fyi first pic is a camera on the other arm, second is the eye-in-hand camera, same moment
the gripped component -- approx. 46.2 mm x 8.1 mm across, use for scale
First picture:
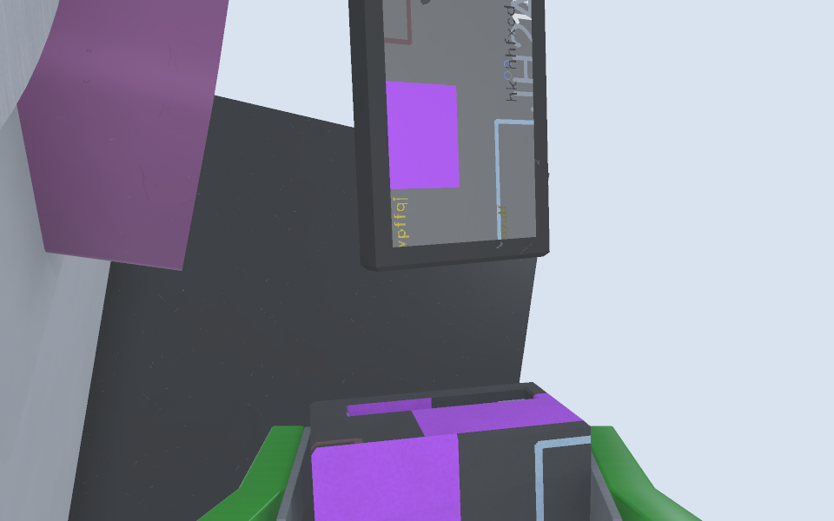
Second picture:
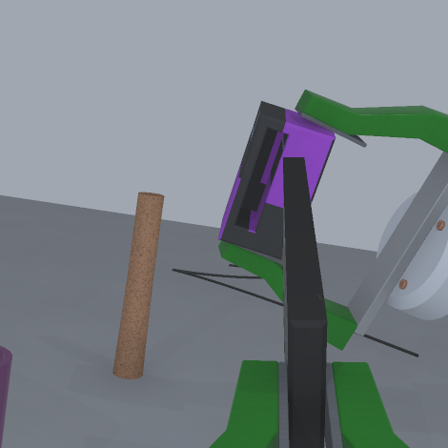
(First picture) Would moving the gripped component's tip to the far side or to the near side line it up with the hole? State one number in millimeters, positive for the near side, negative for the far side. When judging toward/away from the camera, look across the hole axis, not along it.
-12.3

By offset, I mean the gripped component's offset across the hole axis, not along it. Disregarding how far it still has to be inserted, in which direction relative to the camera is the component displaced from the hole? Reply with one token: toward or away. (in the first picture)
toward

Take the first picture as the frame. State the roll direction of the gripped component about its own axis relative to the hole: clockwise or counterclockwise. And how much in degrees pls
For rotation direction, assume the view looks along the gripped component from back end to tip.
Counterclockwise, 18.4°

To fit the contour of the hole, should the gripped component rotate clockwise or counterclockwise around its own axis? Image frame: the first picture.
Clockwise

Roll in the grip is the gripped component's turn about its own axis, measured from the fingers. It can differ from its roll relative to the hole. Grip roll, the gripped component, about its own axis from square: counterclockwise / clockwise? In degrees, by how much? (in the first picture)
0.0°

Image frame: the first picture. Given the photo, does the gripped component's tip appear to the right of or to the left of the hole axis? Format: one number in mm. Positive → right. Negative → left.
5.5
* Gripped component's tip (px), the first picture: x=460, y=262
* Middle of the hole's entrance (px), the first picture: x=441, y=400
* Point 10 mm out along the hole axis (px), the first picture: x=440, y=362
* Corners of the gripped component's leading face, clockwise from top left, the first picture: x=367, y=269, x=527, y=255, x=543, y=256, x=378, y=271
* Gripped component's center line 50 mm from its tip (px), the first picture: x=452, y=40
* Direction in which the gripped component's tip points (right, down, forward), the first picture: [0.04, 1.00, 0.09]
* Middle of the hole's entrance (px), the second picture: x=261, y=181
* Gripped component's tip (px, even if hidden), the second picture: x=293, y=213
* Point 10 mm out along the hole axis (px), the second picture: x=260, y=188
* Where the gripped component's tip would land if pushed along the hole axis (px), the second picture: x=291, y=184
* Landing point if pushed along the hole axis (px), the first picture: x=464, y=416
